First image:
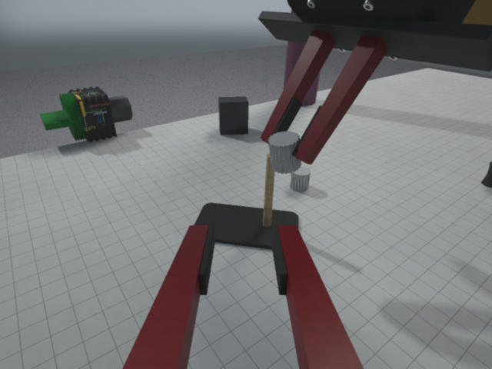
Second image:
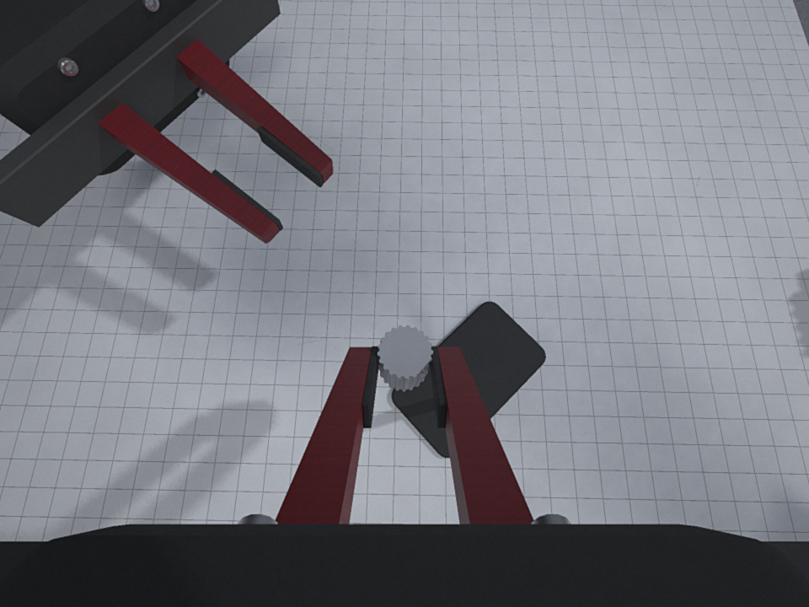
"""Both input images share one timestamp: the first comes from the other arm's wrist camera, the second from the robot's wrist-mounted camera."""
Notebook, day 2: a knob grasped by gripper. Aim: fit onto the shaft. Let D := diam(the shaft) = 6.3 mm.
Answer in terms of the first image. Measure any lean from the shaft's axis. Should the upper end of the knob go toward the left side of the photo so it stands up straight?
No

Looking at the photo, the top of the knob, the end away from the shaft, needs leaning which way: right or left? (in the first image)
right

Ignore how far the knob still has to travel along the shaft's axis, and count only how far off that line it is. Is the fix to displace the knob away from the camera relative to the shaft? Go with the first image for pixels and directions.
Yes

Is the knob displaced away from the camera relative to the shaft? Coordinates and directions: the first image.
No

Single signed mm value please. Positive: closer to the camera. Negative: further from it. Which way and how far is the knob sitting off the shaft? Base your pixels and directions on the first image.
26

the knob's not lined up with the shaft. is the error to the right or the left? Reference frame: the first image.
to the right

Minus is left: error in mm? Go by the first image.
10 mm

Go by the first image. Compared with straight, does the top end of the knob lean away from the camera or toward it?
toward

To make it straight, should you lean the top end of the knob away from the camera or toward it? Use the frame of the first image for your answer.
away

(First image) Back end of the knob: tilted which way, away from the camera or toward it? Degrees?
Toward the camera, 6°
